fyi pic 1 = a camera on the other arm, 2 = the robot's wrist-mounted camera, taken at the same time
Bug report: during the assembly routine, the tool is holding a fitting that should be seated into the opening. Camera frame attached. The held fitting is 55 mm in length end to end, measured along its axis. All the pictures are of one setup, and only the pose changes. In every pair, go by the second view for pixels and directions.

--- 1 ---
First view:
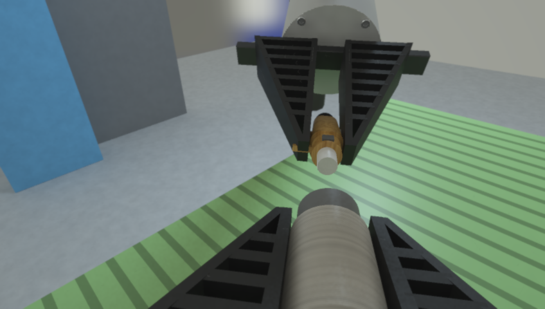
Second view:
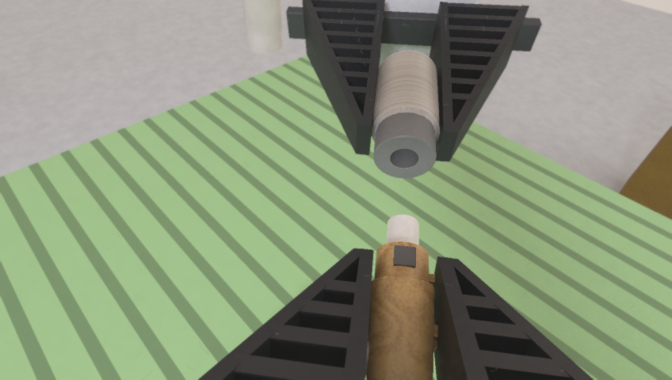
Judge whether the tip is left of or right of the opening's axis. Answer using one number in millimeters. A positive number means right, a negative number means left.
0
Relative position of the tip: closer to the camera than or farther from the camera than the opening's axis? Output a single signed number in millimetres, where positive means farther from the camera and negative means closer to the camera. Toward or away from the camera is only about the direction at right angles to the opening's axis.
-4
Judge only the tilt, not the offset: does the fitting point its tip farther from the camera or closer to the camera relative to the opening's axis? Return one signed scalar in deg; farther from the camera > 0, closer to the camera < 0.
0
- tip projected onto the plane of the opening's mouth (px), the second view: [405, 151]

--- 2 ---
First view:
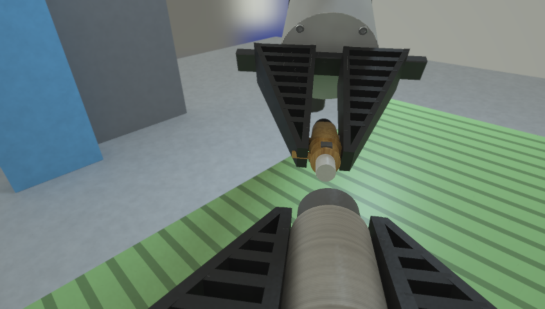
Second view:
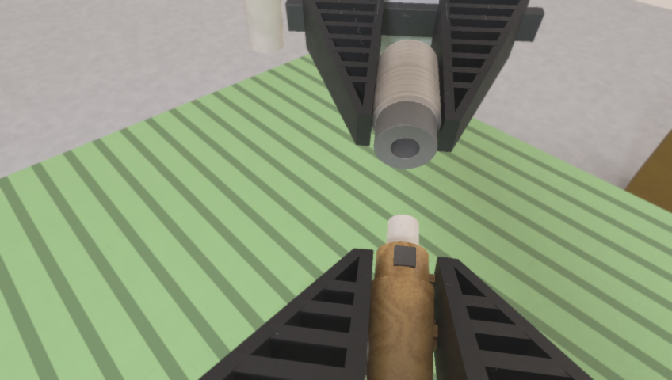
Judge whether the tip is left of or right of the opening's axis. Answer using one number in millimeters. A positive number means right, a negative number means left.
0
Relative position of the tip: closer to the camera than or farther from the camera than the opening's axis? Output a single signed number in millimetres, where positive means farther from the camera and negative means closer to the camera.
0
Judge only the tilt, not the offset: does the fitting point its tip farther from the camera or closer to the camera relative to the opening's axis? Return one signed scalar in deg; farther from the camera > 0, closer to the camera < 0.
0
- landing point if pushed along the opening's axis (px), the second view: [405, 148]

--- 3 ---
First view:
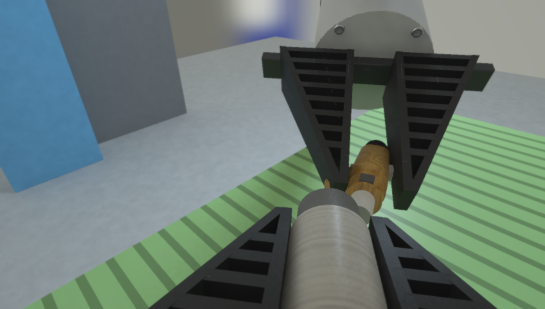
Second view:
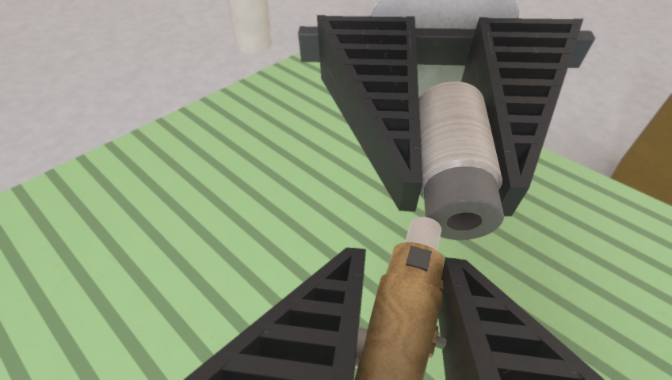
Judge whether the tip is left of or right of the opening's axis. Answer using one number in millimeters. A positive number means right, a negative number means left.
-10
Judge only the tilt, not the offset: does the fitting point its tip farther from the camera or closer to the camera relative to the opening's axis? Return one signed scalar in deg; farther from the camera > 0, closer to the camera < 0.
5
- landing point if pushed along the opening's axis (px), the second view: [425, 221]

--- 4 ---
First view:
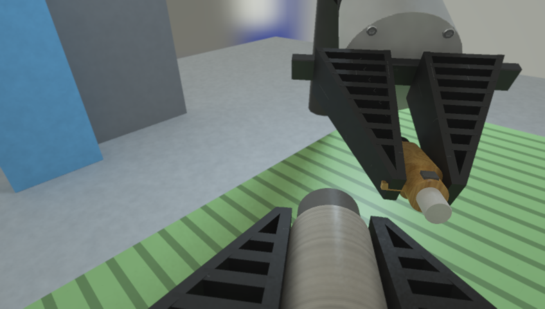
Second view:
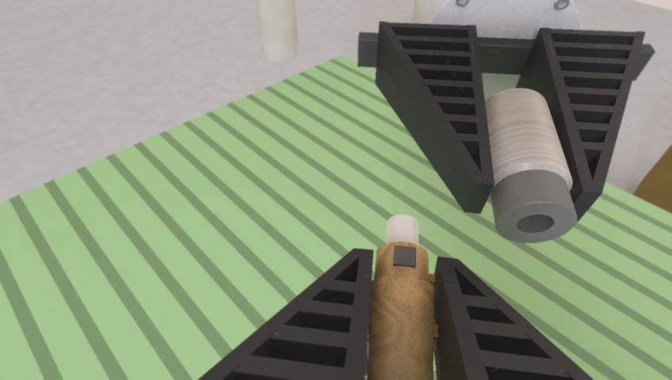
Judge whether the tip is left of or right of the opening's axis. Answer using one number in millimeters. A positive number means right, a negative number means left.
-33
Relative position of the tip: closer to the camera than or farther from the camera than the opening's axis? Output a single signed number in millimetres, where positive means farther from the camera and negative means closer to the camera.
-11
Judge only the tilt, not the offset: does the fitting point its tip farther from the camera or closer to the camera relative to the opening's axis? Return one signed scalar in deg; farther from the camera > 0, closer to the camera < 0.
0
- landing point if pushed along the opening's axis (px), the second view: [403, 210]

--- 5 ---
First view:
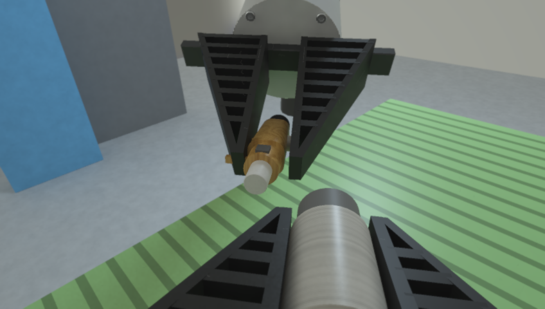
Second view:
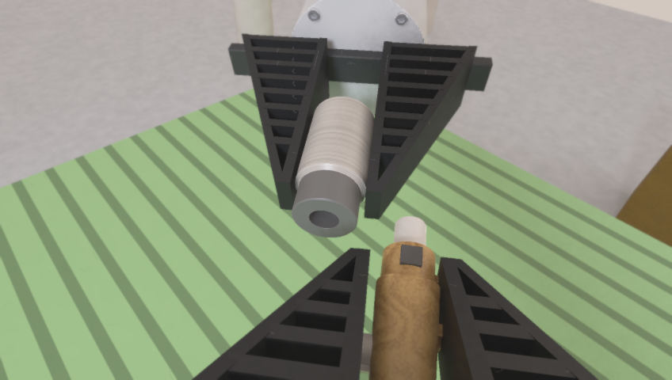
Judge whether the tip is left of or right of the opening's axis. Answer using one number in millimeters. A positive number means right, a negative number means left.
24
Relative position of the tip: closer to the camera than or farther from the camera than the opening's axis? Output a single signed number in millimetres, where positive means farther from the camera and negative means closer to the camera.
-7
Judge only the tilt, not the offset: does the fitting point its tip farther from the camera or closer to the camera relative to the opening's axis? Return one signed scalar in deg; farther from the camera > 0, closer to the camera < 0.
2
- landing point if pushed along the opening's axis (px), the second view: [410, 215]

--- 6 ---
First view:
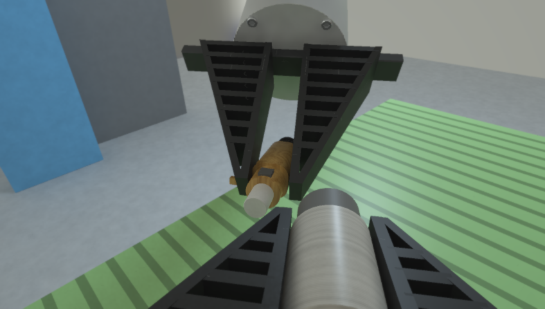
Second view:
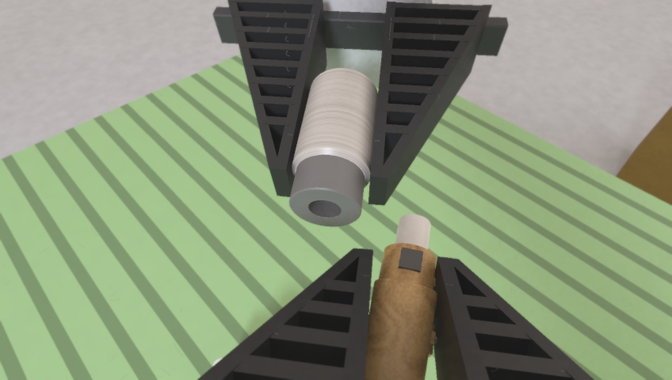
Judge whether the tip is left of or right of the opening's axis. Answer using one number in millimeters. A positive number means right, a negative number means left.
24
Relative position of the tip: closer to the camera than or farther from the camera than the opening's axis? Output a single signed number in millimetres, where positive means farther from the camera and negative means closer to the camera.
1
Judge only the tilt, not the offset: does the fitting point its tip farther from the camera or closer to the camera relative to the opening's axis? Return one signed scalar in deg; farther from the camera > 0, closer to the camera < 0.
-1
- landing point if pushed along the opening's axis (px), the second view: [414, 220]
